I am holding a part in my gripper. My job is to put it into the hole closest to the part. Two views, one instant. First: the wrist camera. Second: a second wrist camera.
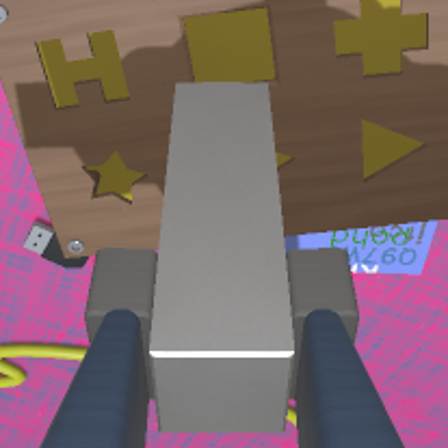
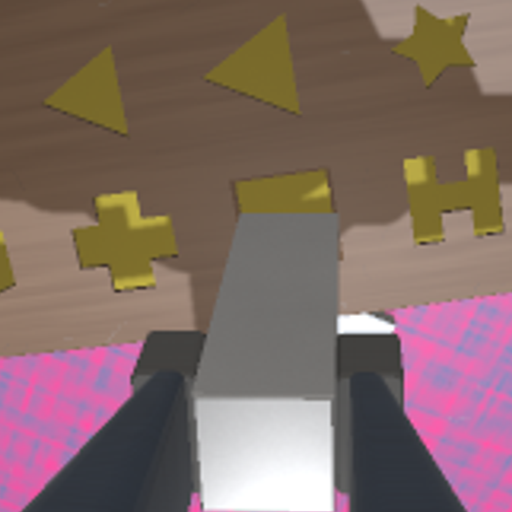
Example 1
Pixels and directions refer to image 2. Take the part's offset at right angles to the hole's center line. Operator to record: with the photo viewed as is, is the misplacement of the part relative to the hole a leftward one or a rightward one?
Rightward
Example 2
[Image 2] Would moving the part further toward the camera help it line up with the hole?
No
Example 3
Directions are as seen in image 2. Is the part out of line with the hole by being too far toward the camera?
Yes
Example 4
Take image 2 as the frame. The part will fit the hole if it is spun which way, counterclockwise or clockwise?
counterclockwise
